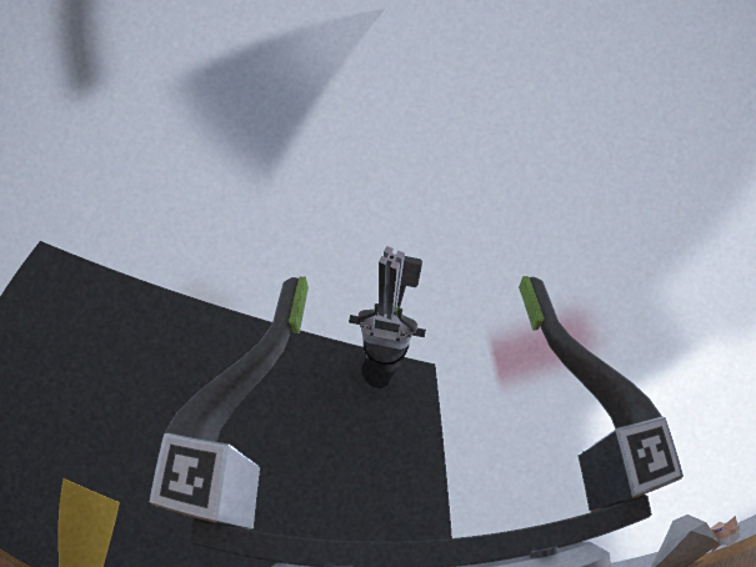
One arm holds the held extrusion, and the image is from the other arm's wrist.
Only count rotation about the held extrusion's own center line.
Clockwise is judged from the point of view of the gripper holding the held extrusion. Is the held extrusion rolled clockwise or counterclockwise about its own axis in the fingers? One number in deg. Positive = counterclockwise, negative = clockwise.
+12

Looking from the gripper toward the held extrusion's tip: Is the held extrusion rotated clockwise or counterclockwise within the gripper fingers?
Counterclockwise

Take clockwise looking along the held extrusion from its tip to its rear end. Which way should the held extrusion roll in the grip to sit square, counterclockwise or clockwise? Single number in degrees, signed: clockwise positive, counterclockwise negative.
-12
